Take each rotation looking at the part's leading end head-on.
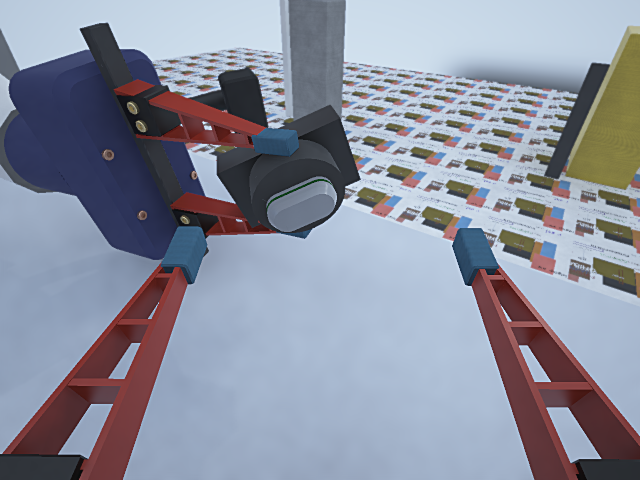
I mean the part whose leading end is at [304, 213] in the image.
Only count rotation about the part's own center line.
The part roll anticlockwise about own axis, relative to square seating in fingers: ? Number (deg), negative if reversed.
14

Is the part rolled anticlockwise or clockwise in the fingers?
Anticlockwise
